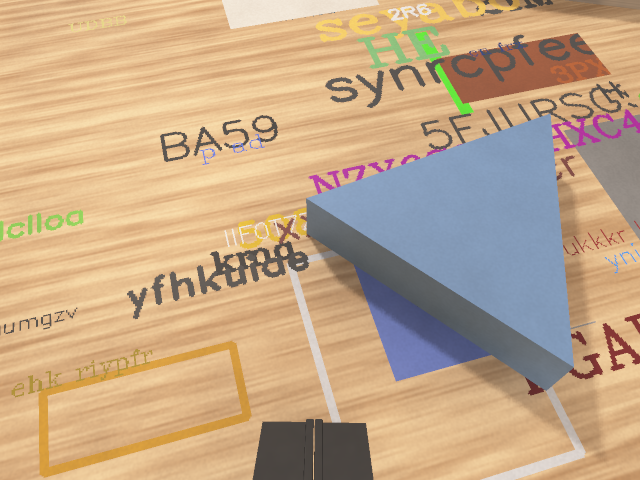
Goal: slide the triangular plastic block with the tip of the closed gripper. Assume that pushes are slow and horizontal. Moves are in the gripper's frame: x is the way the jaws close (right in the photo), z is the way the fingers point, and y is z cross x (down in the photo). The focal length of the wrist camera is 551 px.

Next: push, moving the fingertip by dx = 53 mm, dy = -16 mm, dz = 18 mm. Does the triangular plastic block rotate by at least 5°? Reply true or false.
true
